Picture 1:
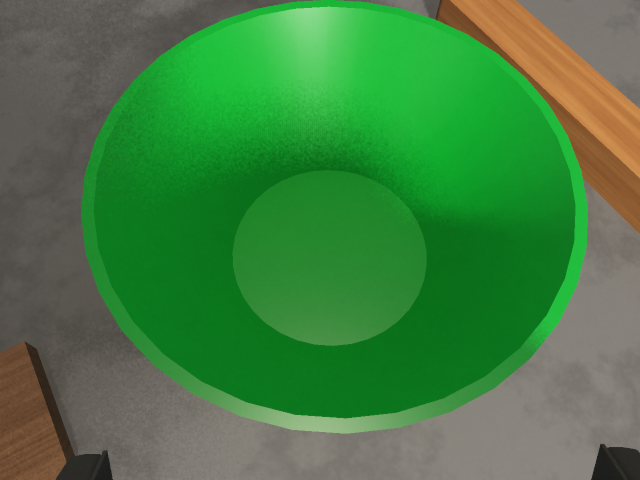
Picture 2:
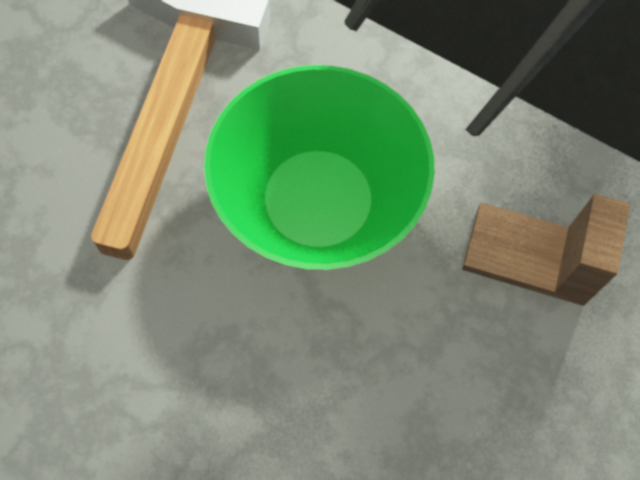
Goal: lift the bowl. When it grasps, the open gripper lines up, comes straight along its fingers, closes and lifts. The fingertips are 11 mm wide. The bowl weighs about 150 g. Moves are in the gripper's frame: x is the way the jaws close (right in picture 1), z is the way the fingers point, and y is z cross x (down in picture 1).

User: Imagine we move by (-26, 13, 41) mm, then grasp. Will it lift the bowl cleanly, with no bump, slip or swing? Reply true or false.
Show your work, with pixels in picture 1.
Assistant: Open fingertips: (74, 396) and (432, 392)
Their height above the table: 30 mm
Way in: clear.
The fingers overlap it by 12 mm from their tips.
They only catch its edge, so the first finger pushes it aside.
Answer: false
